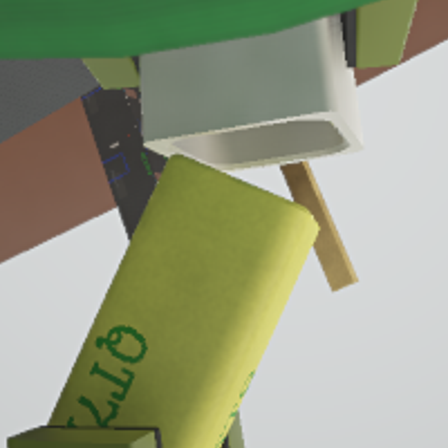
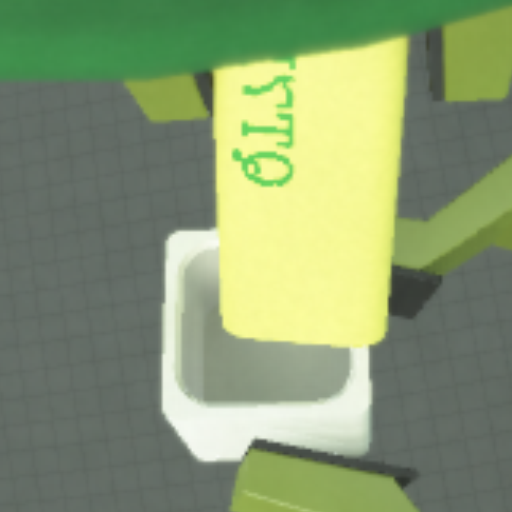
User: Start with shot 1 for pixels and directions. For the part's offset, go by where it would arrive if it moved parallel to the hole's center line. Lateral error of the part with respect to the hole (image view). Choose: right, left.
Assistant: Left
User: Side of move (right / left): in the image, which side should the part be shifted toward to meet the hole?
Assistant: Right
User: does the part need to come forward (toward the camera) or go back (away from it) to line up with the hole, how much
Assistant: back, 5.5 mm
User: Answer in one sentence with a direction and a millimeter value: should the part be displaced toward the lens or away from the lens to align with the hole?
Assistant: It should be displaced 5.5 mm away from the lens.
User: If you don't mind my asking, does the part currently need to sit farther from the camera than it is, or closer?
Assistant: farther
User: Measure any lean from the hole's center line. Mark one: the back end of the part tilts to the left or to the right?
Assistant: left
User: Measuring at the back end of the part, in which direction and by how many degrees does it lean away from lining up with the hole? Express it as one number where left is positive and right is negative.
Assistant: +30°
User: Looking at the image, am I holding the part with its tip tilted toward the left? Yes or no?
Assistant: No
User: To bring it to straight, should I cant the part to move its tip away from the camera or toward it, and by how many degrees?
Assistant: Tip away from the camera, 4°
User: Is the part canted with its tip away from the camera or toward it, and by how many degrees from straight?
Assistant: Tip toward the camera, 4°
